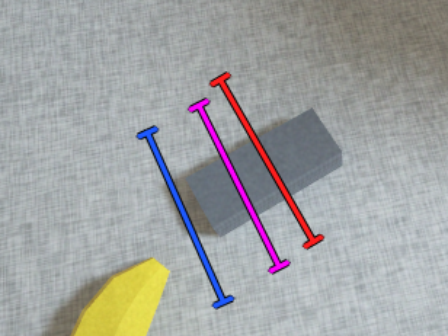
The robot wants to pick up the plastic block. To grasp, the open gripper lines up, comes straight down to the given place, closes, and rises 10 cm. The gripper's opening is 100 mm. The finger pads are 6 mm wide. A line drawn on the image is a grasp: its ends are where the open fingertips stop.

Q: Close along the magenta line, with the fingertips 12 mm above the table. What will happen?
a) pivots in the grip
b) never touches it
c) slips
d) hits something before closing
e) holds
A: e
